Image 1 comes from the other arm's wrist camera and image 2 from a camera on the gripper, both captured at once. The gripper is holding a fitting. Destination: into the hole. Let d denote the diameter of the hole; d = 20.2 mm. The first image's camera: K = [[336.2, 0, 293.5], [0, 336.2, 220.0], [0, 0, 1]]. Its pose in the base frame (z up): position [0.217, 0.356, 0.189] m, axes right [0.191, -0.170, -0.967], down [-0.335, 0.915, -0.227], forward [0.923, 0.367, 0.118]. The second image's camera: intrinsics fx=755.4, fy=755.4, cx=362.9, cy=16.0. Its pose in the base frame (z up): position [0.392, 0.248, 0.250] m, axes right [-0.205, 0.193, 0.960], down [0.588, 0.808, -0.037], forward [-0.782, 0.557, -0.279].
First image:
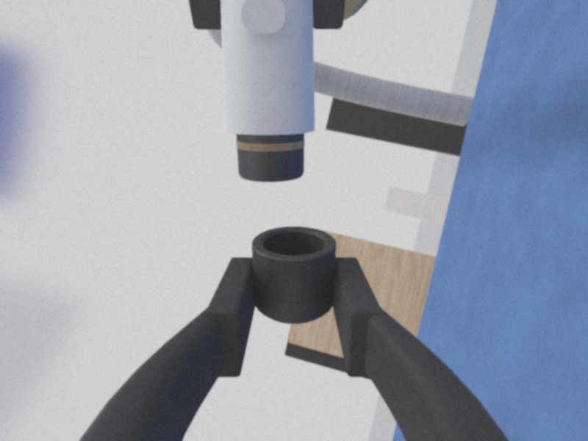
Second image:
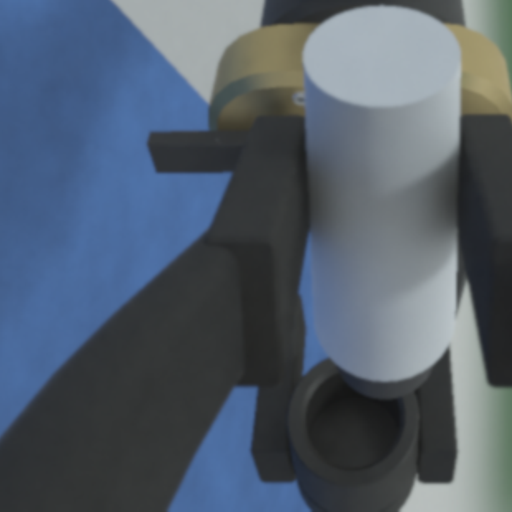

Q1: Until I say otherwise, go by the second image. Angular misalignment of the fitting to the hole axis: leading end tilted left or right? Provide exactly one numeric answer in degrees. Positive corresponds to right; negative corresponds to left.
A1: 0

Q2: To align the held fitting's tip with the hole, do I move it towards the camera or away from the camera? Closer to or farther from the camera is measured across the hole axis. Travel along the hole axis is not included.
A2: towards

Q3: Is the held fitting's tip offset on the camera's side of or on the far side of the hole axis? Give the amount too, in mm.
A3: far side, 1.1 mm

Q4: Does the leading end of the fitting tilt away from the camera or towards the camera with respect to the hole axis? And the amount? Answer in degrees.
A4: 0 degrees
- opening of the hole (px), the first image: (293, 240)
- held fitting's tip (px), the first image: (271, 175)
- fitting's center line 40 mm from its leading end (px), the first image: (267, 25)
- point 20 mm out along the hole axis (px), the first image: (293, 181)
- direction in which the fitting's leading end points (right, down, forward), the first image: [0.00, 0.94, 0.34]
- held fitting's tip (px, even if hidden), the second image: (384, 350)
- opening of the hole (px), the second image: (352, 414)
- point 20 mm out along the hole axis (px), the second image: (349, 364)
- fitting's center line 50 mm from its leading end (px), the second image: (382, 176)
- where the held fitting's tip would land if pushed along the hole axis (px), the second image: (385, 407)
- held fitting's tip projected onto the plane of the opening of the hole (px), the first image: (273, 242)
